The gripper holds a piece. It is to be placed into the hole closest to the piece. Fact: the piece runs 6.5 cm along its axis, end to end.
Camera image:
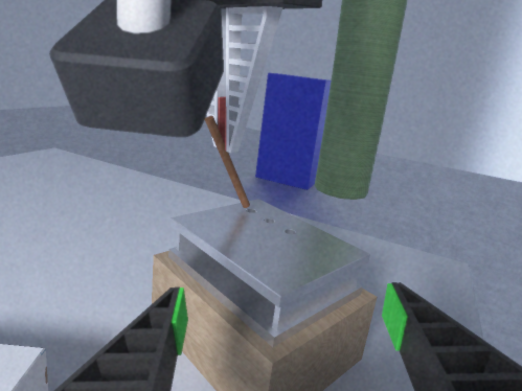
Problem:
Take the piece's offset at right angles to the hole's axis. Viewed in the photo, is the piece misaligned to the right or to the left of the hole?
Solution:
Left
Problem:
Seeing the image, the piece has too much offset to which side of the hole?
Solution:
The left
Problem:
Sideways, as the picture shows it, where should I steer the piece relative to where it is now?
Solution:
Further right
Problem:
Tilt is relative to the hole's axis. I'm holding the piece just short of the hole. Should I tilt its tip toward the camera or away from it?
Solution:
Toward the camera.
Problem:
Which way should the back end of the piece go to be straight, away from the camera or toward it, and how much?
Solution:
Away from the camera, 23.2 degrees.
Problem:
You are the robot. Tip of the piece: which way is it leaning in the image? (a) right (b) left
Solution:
a
